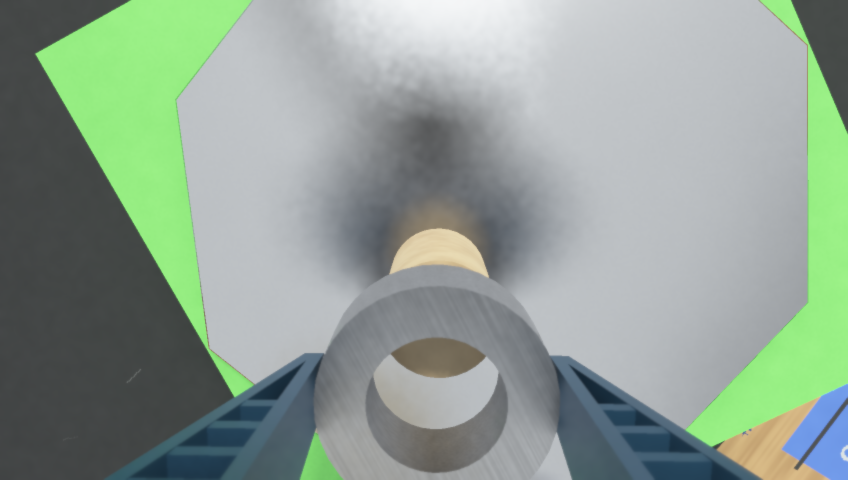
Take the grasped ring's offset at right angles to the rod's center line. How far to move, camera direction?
7.5 mm toward the camera.
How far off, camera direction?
7.5 mm too far from the camera.
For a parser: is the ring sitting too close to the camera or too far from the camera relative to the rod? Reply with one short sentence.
It is too far from the camera.
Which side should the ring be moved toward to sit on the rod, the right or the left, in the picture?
right
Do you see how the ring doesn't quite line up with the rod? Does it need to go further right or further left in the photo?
It needs to go further right.
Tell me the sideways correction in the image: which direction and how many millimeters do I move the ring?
Right, 0.7 mm
